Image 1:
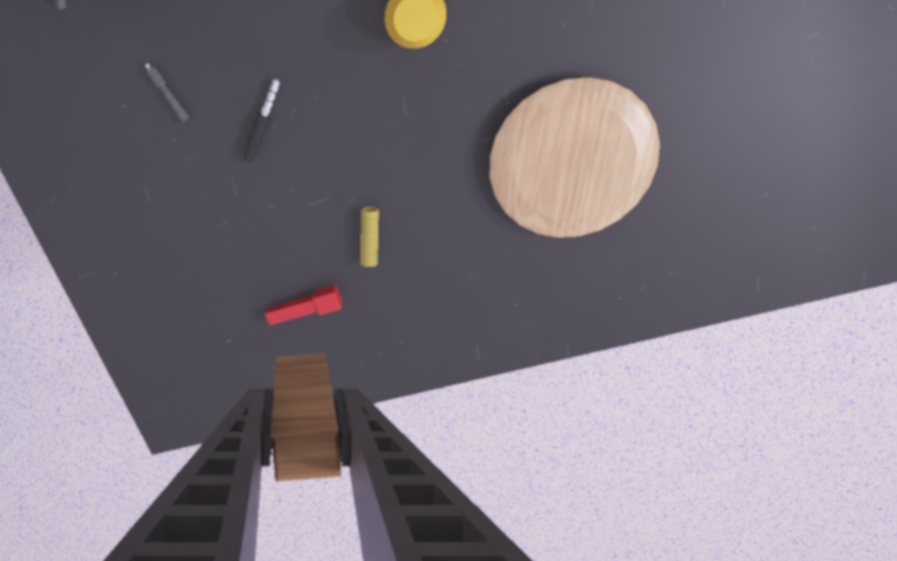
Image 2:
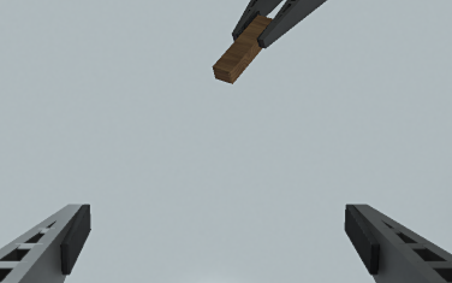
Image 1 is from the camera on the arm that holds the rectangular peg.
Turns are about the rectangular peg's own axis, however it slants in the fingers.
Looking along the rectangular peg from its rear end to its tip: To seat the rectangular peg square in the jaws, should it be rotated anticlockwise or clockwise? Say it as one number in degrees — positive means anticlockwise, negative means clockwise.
-5
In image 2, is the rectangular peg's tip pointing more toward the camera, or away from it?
toward
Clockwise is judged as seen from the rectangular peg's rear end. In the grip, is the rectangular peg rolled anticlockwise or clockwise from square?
anticlockwise
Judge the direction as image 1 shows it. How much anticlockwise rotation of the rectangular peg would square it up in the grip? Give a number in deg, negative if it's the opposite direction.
-5
